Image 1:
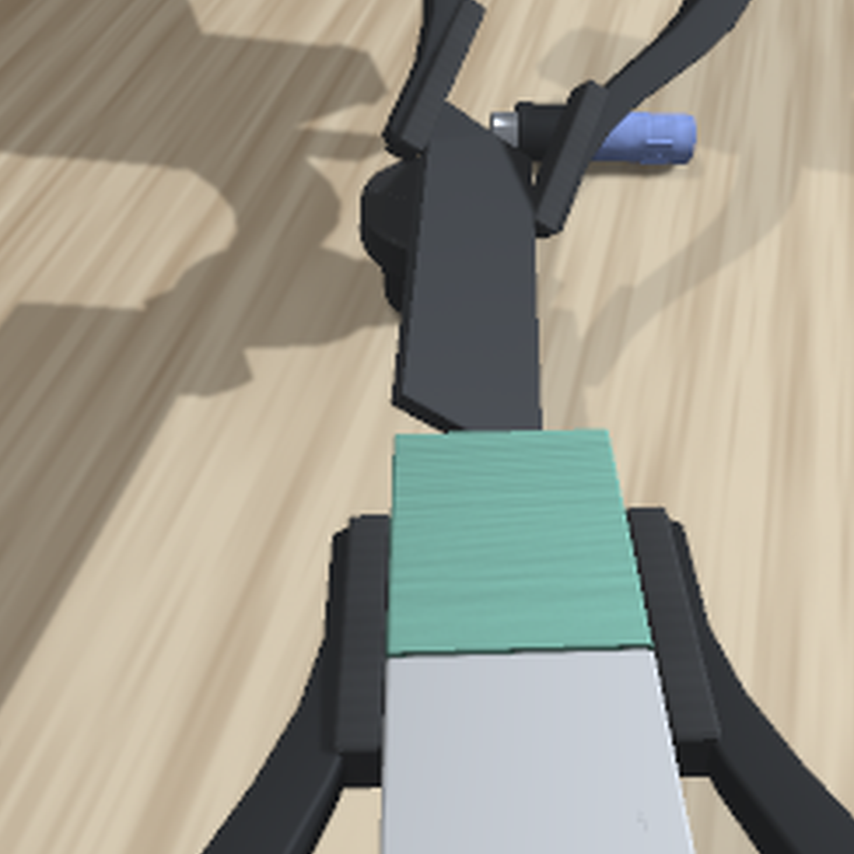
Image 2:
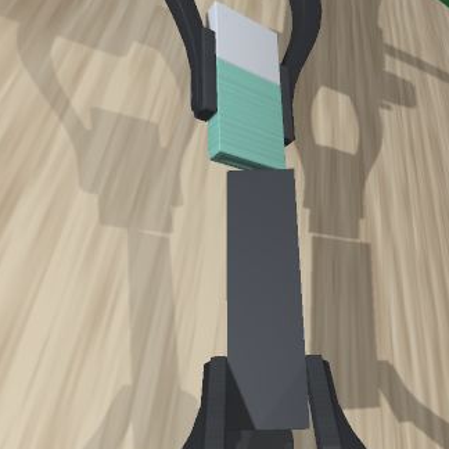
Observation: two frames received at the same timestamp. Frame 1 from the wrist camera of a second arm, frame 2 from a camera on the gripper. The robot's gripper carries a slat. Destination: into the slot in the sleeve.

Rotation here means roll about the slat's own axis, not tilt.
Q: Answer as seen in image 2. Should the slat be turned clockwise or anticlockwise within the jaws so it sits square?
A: Clockwise

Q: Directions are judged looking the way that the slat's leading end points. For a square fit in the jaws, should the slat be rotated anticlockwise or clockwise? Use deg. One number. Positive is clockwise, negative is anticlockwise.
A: 2

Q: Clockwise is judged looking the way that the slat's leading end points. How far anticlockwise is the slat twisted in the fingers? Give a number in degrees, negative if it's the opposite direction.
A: 2

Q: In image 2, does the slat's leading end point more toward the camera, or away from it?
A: Away

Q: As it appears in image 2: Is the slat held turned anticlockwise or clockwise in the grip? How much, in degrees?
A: Anticlockwise, 2 degrees
